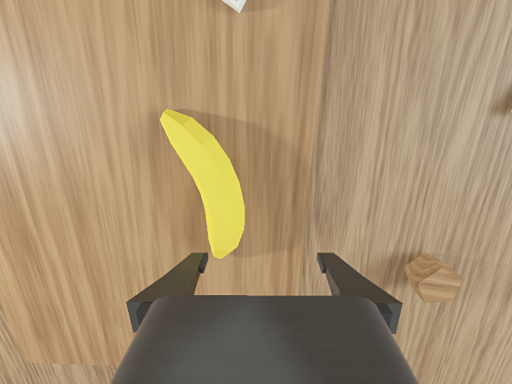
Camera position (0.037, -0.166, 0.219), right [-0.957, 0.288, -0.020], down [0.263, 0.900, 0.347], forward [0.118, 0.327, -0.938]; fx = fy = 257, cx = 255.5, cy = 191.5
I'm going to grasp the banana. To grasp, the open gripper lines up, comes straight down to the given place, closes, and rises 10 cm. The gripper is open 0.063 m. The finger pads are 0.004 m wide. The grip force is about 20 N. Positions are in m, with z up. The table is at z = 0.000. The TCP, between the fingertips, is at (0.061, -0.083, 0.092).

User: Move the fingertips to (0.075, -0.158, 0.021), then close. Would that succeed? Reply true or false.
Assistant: false
